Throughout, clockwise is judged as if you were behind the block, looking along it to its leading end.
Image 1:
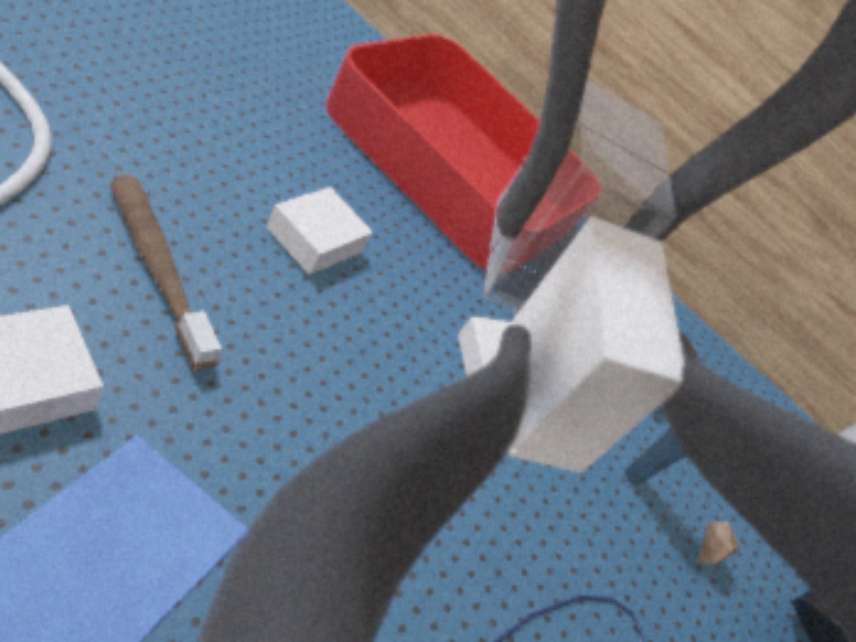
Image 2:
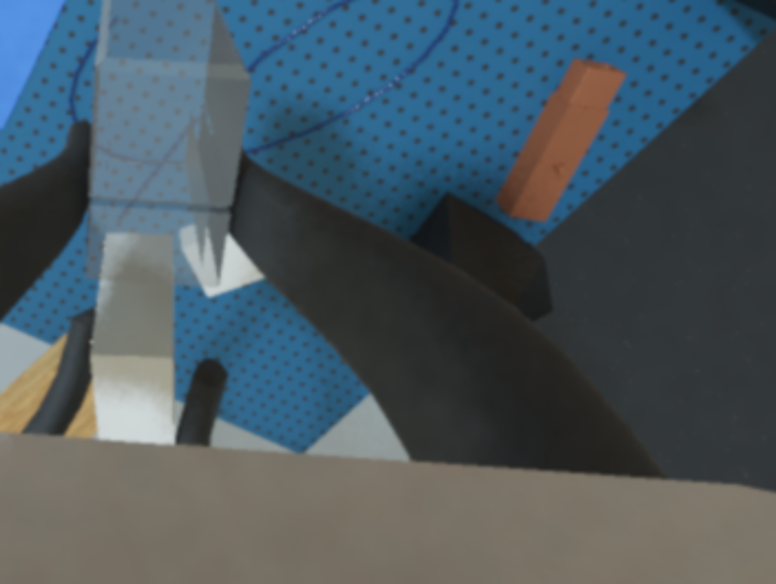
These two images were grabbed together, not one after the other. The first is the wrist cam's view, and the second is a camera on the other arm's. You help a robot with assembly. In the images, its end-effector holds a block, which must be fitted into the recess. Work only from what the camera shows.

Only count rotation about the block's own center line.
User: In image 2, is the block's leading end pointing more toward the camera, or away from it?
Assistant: Toward
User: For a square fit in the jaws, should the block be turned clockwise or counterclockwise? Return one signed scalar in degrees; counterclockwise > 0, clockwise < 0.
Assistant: 25
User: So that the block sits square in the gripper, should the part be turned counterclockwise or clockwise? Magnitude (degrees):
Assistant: Counterclockwise, 25°
